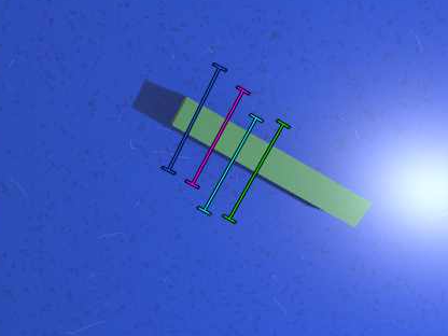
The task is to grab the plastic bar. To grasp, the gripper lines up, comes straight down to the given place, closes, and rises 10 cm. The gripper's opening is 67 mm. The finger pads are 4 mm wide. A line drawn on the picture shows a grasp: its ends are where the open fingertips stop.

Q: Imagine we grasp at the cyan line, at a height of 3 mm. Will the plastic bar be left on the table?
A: No.
